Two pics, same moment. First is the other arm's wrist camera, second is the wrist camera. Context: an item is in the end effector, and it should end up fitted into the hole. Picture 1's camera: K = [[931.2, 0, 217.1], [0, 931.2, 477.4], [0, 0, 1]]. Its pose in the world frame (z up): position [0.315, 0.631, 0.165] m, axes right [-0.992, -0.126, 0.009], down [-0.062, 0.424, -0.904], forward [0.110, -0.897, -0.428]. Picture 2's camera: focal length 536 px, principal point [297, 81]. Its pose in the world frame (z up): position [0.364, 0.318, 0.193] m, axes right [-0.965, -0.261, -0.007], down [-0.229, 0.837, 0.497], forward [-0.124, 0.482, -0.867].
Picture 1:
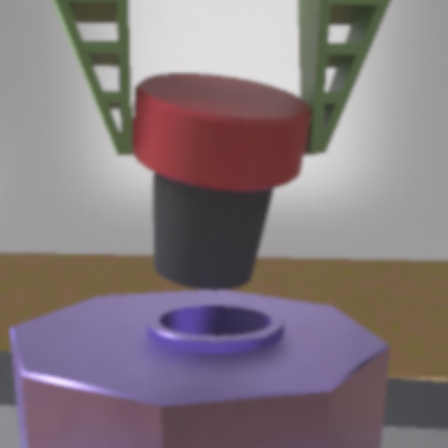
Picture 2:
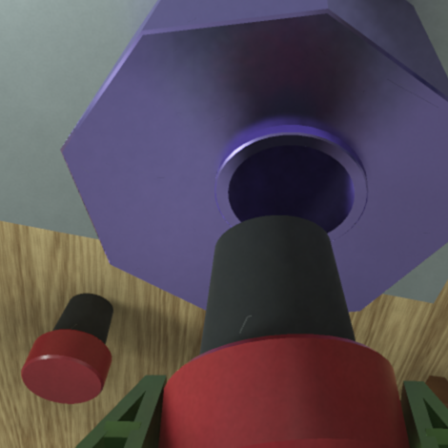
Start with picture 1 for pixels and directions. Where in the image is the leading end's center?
[202, 269]
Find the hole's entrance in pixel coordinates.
[215, 320]
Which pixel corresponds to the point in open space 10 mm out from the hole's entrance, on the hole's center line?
[215, 281]
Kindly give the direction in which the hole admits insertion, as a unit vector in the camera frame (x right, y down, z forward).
[-0.01, 0.90, 0.43]
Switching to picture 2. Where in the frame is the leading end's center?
[273, 250]
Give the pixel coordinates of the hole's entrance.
[291, 196]
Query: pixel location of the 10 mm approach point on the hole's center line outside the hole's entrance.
[290, 228]
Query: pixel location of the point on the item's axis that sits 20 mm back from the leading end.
[278, 347]
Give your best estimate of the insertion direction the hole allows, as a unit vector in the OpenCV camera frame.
[0.01, -0.50, 0.87]
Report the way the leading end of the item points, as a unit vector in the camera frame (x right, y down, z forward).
[-0.08, -0.65, 0.76]
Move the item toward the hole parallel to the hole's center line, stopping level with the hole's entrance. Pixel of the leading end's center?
[275, 205]
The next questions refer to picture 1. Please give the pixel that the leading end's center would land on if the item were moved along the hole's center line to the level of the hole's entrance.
[202, 323]
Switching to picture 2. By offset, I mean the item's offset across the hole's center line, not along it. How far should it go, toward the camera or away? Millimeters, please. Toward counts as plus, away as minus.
+2.9 mm
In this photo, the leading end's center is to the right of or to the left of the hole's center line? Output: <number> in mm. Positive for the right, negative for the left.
-3.5
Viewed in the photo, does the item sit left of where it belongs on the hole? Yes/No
Yes
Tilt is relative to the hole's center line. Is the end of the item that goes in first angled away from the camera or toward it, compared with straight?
toward
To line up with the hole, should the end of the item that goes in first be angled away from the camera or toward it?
away
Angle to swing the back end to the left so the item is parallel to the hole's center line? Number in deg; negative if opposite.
6
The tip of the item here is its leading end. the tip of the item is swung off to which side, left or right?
left
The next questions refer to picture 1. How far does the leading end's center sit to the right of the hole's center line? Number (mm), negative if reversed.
-3.2
